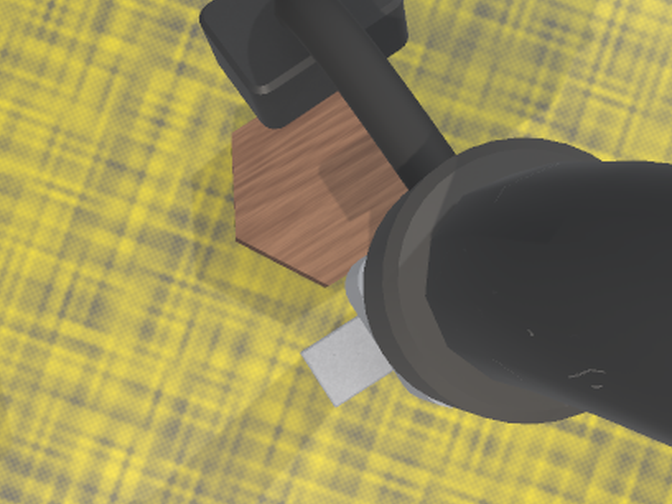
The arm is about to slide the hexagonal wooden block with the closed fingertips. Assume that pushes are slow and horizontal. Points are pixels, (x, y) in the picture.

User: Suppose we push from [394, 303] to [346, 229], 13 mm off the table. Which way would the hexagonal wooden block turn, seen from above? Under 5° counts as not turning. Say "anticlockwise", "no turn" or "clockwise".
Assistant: no turn
